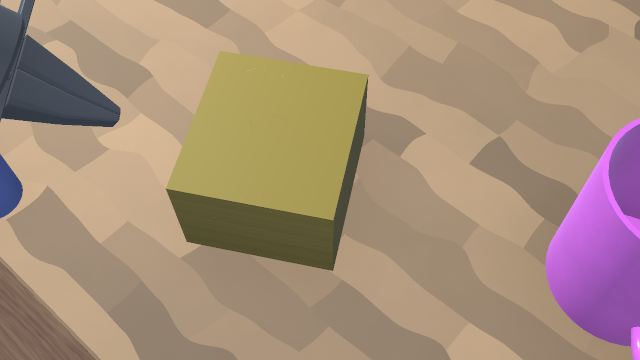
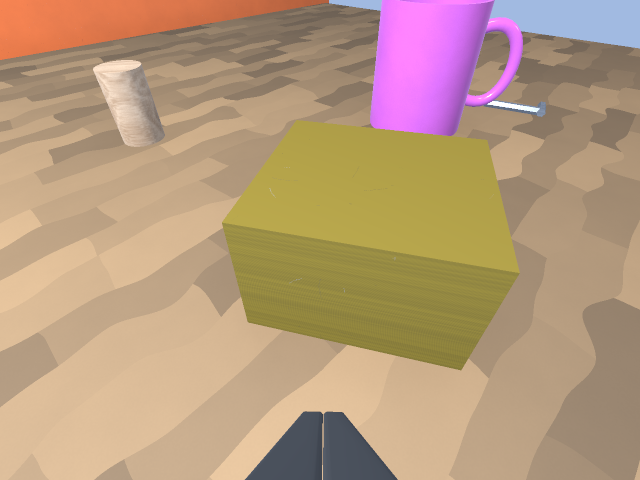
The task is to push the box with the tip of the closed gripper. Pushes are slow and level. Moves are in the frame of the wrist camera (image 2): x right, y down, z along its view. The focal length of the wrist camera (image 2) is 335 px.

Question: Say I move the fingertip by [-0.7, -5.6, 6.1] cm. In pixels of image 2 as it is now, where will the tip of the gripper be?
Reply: [305, 225]

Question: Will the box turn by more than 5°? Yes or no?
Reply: Yes

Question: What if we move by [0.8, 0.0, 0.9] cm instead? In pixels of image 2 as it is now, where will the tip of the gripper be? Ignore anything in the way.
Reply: [349, 408]

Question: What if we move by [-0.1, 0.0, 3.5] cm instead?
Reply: [320, 373]
